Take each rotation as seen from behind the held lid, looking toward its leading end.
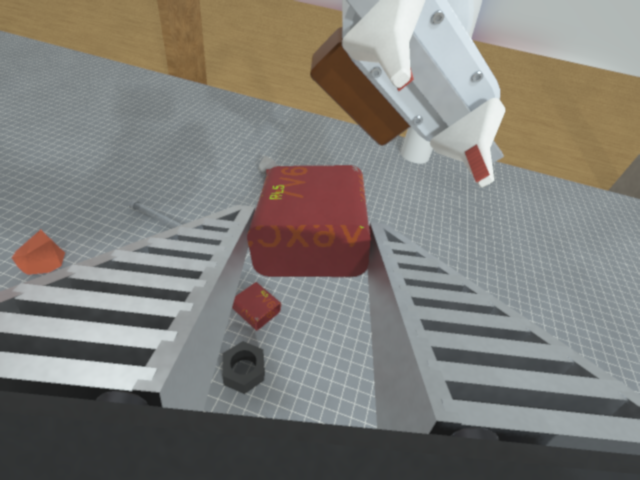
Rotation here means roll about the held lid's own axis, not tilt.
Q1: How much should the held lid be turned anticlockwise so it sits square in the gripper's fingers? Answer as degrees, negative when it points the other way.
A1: -9
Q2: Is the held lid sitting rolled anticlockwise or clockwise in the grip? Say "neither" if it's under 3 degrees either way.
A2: Anticlockwise
